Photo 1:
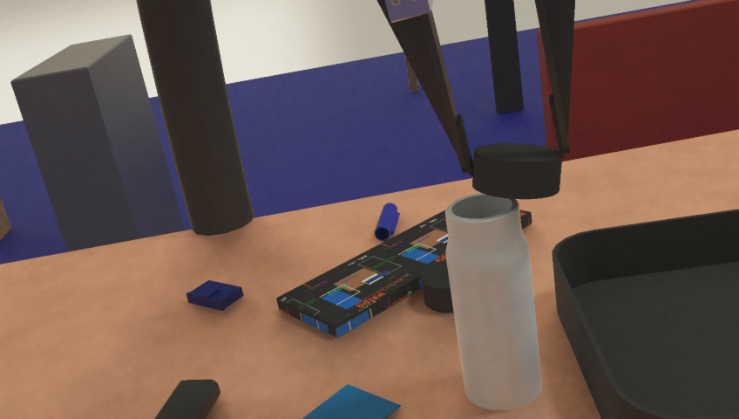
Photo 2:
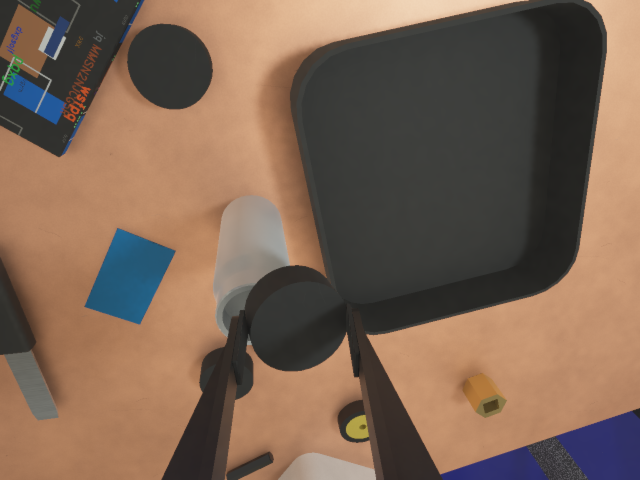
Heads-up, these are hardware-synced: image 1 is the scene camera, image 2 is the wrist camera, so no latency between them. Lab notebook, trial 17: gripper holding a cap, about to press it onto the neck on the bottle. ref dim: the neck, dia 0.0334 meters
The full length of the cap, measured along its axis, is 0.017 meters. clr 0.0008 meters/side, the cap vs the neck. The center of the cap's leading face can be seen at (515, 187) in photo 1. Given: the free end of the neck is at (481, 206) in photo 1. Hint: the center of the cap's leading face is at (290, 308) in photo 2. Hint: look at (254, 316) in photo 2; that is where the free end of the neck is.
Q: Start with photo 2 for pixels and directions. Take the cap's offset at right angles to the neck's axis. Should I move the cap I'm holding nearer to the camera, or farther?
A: I should move it farther.

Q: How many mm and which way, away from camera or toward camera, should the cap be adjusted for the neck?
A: 6.0 mm away from the camera.

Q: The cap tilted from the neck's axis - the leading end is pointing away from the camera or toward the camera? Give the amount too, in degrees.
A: Away, 7 degrees

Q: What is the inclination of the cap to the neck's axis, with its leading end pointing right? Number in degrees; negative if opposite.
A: -9

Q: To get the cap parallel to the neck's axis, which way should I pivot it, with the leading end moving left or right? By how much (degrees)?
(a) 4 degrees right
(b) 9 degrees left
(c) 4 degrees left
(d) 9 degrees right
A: d
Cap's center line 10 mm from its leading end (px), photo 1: (516, 166)
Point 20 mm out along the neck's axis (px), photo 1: (476, 164)
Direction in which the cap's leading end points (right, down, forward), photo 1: [-0.01, 0.96, 0.28]
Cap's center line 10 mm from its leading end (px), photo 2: (296, 319)
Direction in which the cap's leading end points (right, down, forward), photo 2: [-0.30, -0.32, 0.90]
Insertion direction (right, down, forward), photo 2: [-0.15, -0.45, 0.88]
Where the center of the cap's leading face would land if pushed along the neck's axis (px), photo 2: (289, 300)
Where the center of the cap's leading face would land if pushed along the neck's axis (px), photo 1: (516, 198)
